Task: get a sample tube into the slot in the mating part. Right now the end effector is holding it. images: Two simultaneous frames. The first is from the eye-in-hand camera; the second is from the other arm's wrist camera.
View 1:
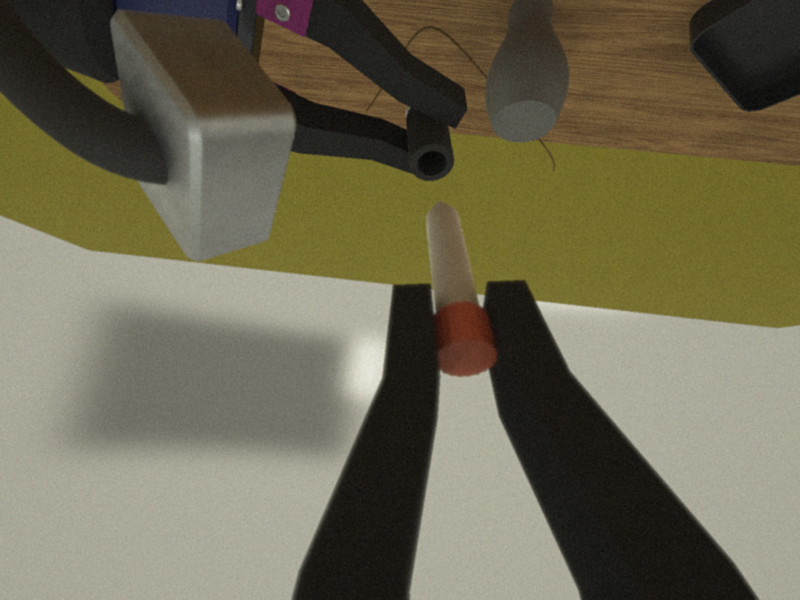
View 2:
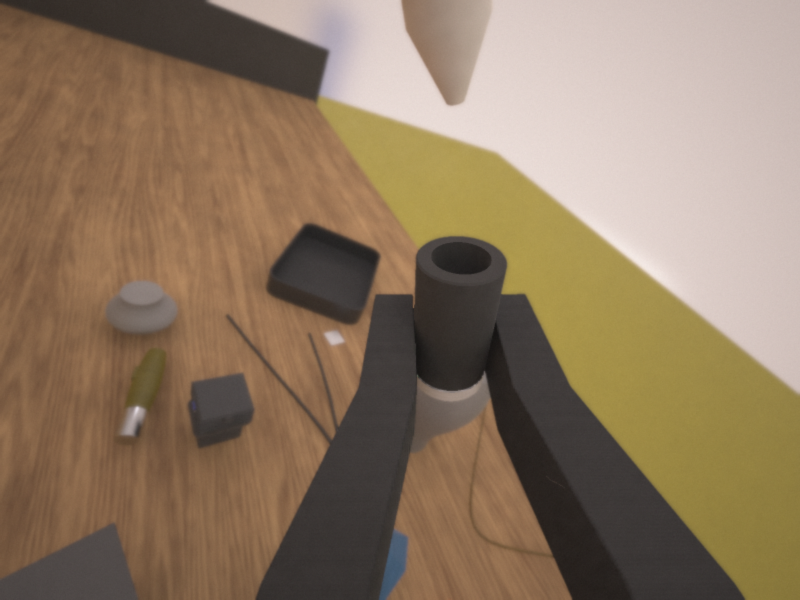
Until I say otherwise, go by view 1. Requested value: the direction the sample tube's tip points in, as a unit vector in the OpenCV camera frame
[-0.01, -0.70, 0.72]
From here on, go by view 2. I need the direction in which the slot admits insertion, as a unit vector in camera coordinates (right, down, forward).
[0.00, 0.78, 0.63]
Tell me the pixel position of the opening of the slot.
(461, 257)
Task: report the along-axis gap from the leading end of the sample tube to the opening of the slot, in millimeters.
29.8
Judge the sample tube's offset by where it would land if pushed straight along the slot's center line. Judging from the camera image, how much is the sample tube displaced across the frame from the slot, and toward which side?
3.8 mm toward the left
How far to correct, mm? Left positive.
-3.8 mm
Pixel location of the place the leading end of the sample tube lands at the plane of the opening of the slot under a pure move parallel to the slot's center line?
(442, 262)
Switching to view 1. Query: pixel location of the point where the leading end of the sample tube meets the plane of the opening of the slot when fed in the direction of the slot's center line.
(432, 154)
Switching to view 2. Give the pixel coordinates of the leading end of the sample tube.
(455, 101)
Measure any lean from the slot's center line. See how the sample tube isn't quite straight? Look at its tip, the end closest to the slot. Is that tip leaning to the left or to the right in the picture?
Right
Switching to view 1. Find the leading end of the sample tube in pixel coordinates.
(439, 204)
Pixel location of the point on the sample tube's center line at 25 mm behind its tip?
(446, 243)
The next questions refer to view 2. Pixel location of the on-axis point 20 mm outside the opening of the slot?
(472, 161)
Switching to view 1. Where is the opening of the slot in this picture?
(432, 163)
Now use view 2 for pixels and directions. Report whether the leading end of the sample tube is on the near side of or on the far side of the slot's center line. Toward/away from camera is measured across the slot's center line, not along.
Near side
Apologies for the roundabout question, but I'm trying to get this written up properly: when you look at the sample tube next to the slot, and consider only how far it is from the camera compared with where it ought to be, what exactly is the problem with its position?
It's too close to the camera
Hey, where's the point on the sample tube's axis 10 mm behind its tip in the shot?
(448, 24)
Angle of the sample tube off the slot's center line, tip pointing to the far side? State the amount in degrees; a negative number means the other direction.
9
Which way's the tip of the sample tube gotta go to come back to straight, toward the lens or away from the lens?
Toward
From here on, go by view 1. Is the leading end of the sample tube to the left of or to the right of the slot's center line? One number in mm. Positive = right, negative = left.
0.9
